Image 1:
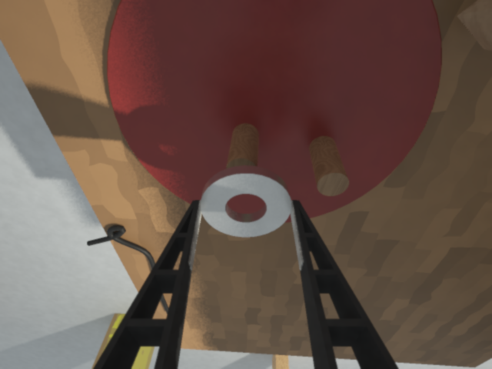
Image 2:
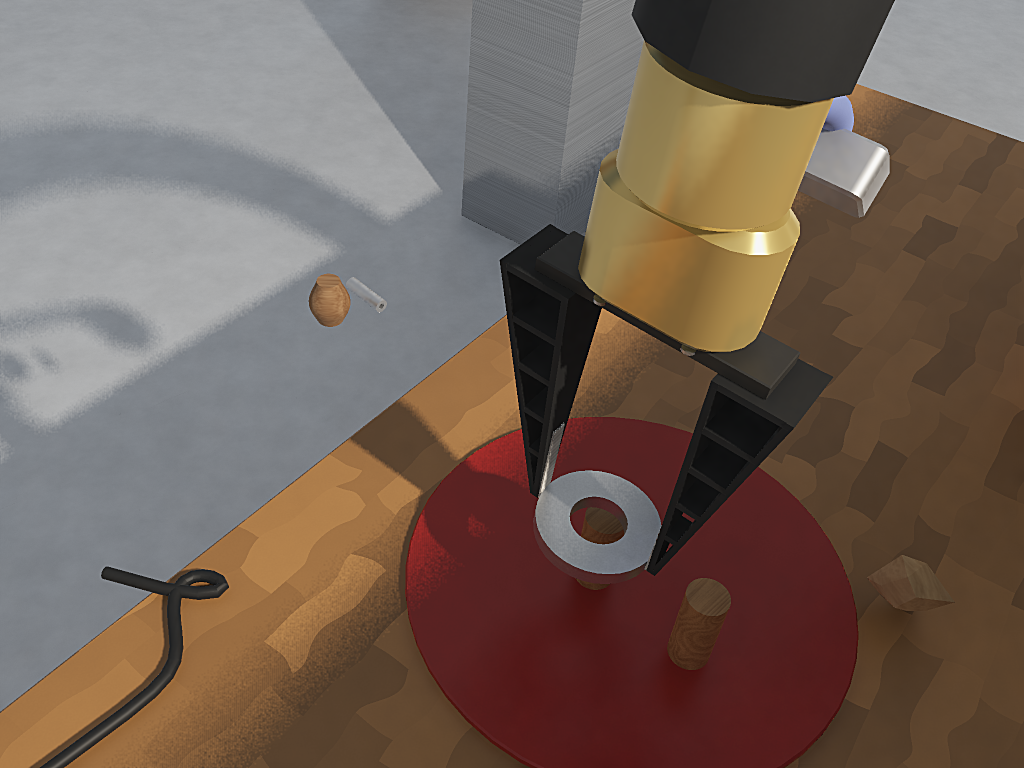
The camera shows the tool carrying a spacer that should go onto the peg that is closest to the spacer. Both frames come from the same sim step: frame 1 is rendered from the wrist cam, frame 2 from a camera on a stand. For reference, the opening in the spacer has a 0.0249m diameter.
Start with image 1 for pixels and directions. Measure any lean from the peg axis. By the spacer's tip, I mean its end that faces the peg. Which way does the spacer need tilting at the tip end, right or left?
Right
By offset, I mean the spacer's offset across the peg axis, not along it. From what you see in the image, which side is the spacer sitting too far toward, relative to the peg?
The right
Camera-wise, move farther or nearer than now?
Nearer
